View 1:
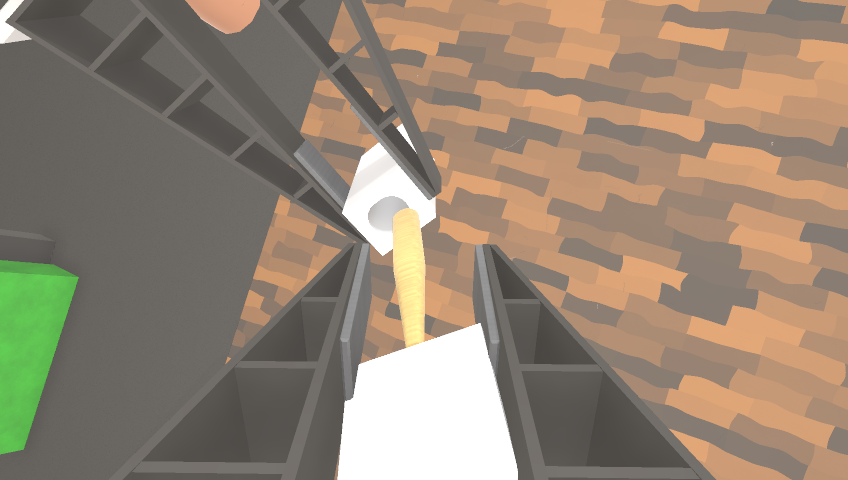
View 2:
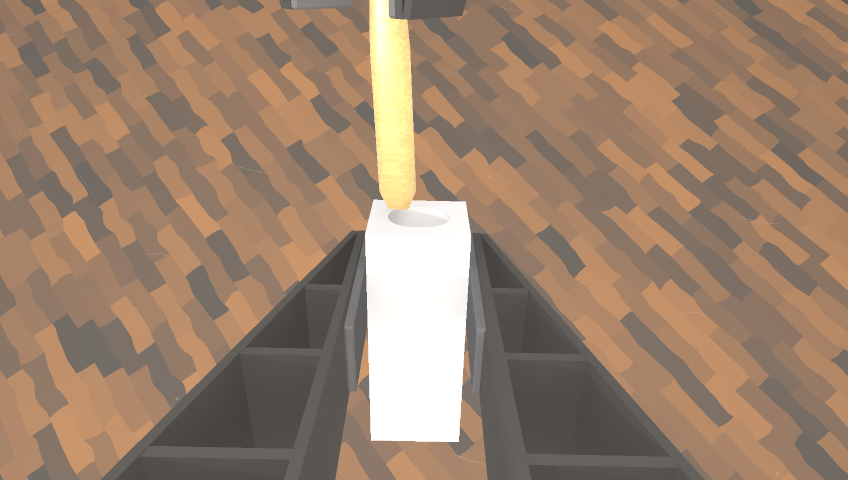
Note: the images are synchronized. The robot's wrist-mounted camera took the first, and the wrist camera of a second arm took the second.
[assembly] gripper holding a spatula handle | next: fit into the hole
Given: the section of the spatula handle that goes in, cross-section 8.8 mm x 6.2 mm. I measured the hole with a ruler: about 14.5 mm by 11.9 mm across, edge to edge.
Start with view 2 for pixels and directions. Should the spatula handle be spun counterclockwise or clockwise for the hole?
Counterclockwise

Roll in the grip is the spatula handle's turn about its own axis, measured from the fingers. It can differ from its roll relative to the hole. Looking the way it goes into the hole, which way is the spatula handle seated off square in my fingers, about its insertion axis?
Counterclockwise

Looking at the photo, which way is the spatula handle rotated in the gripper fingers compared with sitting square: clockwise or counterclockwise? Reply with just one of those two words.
counterclockwise

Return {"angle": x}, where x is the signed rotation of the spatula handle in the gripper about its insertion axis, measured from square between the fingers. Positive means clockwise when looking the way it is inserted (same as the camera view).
{"angle": -21}

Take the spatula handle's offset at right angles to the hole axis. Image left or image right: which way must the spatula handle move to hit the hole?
Image right

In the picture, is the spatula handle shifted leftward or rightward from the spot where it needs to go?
It's shifted leftward.

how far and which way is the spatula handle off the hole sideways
4.8 mm left

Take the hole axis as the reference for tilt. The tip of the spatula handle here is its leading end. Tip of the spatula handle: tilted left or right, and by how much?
Right by 3°

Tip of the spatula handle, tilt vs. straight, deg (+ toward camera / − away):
3°

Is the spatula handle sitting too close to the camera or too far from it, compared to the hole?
Too far

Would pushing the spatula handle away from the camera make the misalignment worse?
Yes

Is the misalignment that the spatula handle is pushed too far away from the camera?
Yes
